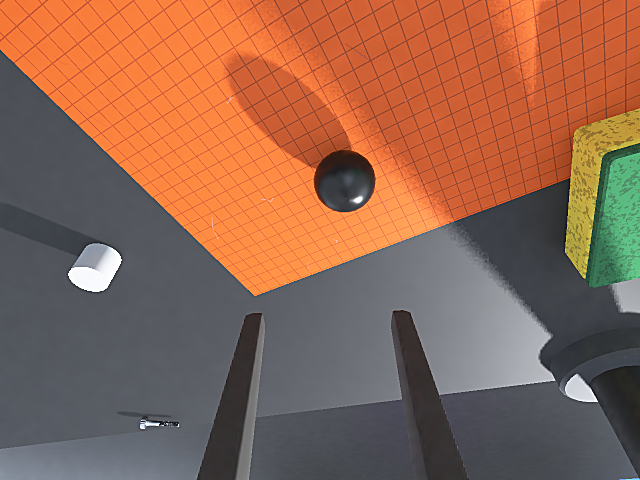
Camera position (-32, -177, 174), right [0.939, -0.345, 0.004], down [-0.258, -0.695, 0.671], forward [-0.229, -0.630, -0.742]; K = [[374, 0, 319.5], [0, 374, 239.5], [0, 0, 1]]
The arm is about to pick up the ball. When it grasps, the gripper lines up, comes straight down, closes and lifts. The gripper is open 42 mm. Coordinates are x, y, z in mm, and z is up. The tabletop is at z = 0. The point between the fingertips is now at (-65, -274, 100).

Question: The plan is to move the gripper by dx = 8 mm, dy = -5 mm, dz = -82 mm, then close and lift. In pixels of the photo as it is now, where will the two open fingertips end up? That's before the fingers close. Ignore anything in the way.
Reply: (301, 184) and (386, 182)

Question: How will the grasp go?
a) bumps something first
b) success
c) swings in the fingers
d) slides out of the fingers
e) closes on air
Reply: b

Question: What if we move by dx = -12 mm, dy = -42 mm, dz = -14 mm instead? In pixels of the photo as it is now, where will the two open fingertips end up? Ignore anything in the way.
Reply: (285, 352) and (382, 350)

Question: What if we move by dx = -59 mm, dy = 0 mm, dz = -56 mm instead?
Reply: (165, 248) and (253, 246)

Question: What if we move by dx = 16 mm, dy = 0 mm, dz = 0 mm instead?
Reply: (309, 309) and (441, 307)

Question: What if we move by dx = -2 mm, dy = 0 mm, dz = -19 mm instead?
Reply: (264, 279) and (378, 276)
